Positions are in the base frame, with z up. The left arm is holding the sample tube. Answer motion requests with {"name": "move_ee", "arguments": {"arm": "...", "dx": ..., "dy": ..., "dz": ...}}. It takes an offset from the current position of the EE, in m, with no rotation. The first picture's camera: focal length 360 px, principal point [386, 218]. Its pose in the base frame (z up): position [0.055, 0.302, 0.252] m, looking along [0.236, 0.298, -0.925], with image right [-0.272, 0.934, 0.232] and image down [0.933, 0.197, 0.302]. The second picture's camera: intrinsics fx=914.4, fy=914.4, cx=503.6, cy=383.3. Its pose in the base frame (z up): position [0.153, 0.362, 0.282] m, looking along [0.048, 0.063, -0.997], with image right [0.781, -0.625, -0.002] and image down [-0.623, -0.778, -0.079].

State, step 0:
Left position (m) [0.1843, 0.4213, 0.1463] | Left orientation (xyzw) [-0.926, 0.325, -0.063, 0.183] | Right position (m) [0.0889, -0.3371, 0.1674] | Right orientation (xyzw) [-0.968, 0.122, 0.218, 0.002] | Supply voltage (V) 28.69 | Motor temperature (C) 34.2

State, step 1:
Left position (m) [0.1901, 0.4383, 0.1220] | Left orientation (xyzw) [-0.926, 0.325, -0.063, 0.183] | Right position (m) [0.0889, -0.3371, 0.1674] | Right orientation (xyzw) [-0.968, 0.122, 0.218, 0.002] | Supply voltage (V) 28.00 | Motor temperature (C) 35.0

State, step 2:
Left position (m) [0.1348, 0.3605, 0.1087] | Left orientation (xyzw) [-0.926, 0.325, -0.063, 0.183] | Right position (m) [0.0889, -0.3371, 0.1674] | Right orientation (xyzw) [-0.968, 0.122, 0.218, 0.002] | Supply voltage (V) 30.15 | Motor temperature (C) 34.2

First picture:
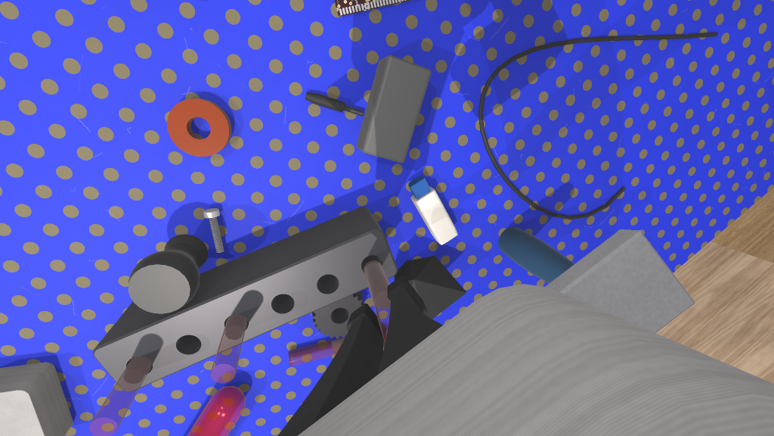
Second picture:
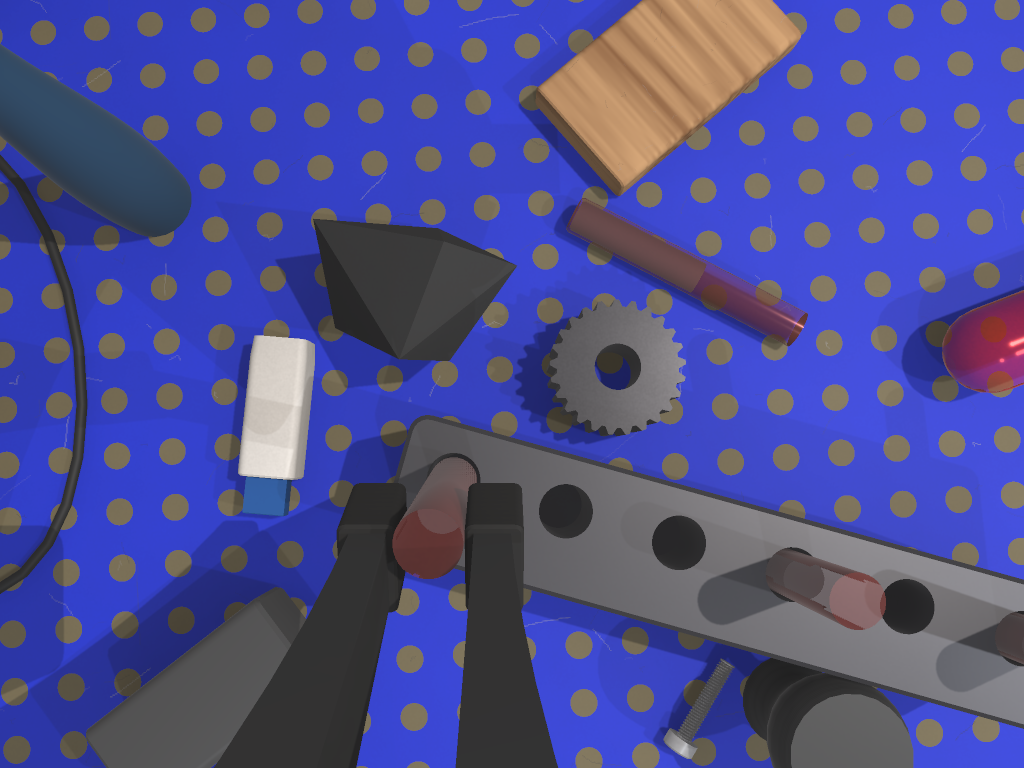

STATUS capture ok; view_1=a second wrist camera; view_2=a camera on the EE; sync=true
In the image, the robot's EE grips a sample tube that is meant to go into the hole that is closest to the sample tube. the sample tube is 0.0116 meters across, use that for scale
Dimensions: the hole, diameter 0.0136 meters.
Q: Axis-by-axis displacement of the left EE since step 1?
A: [-0.0553, -0.0778, -0.0133]
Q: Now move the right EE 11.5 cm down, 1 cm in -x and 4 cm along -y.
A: {"name": "move_ee", "arguments": {"arm": "right", "dx": -0.0100, "dy": -0.0400, "dz": -0.1150}}
